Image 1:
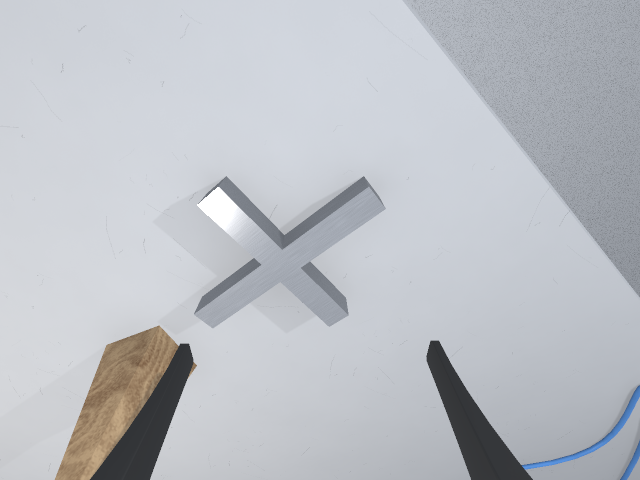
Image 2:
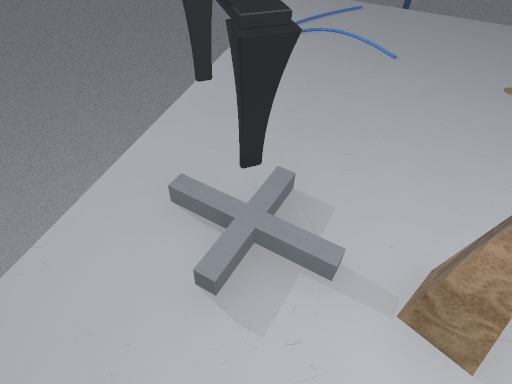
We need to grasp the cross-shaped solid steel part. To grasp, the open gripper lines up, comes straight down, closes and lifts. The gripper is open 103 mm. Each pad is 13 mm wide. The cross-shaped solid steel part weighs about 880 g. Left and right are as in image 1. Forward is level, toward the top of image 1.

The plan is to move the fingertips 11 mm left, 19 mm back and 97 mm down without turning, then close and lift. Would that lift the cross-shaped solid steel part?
Yes.
